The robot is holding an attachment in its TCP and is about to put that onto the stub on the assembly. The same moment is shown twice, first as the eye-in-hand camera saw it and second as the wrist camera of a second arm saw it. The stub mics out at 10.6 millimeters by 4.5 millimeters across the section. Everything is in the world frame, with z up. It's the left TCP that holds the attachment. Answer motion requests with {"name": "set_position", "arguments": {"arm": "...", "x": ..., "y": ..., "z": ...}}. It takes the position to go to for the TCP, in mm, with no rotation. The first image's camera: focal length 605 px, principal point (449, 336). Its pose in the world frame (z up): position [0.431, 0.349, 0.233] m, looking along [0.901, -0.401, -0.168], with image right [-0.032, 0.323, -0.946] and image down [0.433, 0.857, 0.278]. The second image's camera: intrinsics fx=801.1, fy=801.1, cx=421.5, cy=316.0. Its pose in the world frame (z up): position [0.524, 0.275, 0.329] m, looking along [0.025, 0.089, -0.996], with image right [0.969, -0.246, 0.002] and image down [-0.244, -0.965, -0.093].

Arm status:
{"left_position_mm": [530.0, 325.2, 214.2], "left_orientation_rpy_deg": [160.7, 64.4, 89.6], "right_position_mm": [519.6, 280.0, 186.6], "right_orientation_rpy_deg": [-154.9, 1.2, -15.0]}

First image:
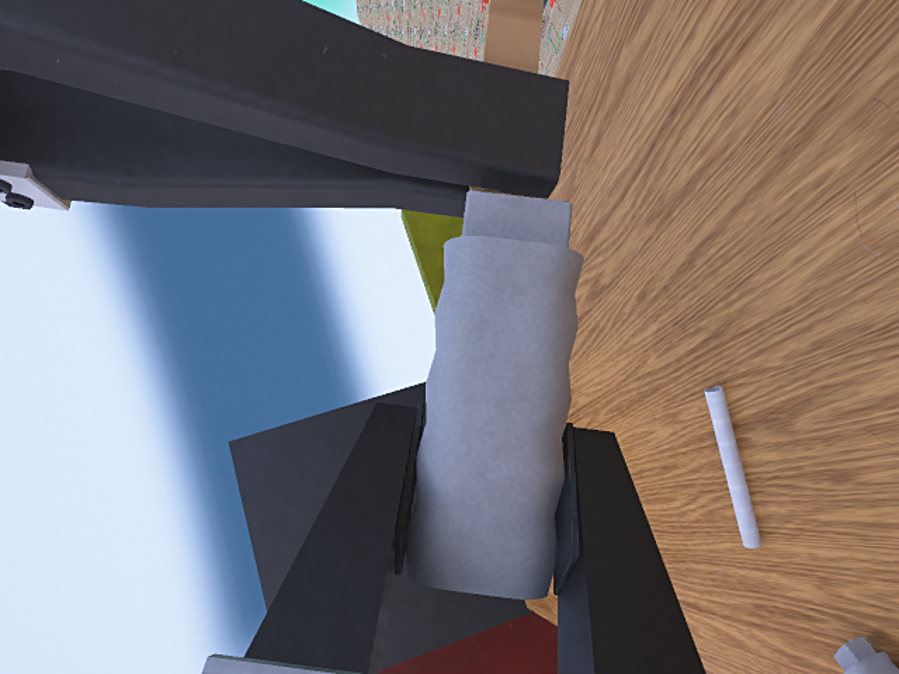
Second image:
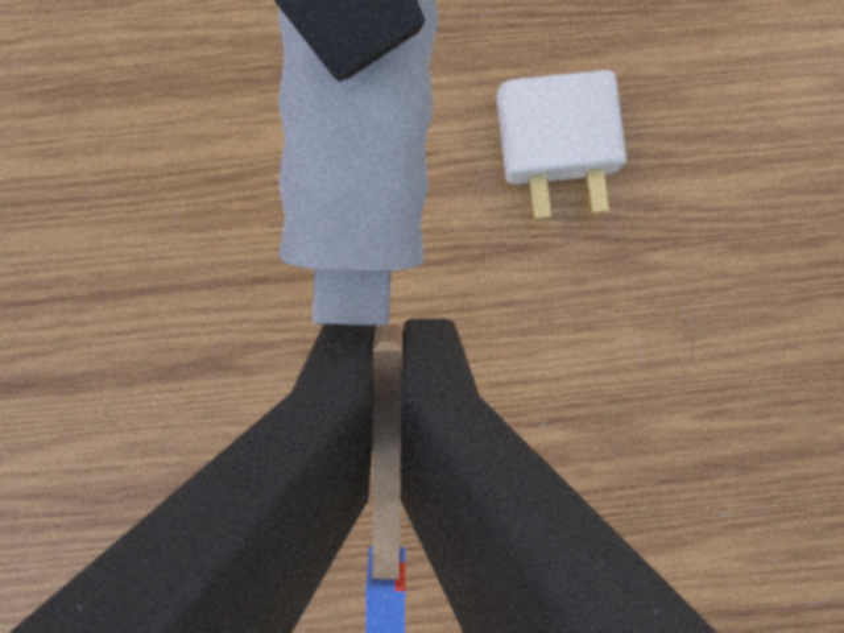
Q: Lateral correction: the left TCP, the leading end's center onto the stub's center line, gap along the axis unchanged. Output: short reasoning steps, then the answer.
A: Now at [530.0, 325.2, 214.2]
Move by [6.0, -2.7, 2.3]
x: 530.0 + 6.0 = 536.0
y: 325.2 - 2.7 = 322.5
z: 214.2 + 2.3 = 216.5
So: {"name": "set_position", "arguments": {"arm": "left", "x": 536.0, "y": 322.5, "z": 216.5}}

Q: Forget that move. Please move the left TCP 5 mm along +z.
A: {"name": "set_position", "arguments": {"arm": "left", "x": 530.0, "y": 325.2, "z": 219.2}}
